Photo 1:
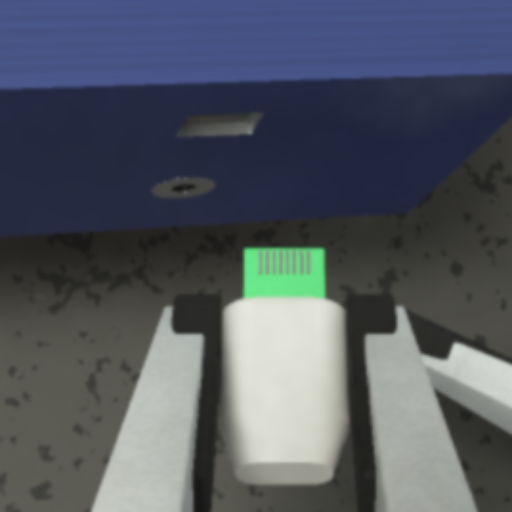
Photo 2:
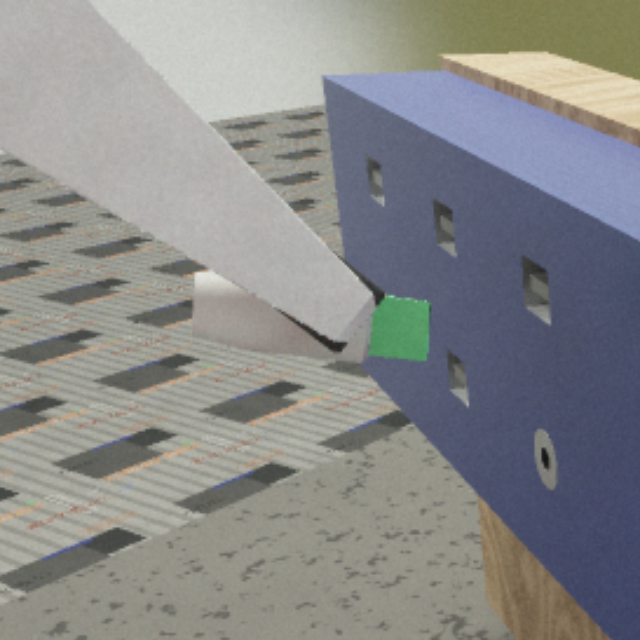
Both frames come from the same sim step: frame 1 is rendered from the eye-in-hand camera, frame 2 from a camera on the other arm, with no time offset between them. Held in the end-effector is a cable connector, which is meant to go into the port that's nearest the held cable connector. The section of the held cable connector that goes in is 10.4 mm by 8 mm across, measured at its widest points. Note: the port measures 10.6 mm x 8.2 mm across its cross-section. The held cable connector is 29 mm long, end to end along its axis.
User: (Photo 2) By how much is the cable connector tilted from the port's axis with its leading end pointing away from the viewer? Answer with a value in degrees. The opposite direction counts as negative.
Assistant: -7
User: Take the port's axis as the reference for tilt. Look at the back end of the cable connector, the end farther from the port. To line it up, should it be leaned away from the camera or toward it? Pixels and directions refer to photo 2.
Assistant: Toward it
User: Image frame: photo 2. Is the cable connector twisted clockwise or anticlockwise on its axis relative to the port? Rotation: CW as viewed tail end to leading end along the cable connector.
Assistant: Anticlockwise
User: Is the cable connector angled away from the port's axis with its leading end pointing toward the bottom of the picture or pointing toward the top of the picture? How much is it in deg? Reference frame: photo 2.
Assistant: 15 degrees down
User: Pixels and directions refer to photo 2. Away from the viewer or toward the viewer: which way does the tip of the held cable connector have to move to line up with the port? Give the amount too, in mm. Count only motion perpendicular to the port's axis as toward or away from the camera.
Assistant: 6.2 mm away
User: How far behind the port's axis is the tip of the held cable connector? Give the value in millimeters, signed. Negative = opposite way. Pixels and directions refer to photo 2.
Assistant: -6.2
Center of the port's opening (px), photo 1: (219, 124)
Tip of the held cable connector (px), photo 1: (284, 261)
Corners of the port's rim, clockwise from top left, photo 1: (186, 115), (264, 112), (250, 133), (175, 136)
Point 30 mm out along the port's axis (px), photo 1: (246, 342)
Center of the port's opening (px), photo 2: (535, 289)
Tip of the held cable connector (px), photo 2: (423, 330)
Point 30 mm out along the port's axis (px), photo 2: (330, 314)
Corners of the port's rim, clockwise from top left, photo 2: (521, 253), (547, 270), (550, 325), (524, 306)
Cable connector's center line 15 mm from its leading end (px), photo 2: (309, 316)
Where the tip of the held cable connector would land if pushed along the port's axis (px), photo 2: (554, 313)
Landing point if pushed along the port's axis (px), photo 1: (266, 127)
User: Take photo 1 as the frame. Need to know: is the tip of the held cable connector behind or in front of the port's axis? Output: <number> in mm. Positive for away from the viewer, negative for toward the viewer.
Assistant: 3.5
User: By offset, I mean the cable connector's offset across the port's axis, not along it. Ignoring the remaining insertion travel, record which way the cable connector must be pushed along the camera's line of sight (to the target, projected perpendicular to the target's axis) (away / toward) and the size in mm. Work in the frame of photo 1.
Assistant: Toward, 3.5 mm
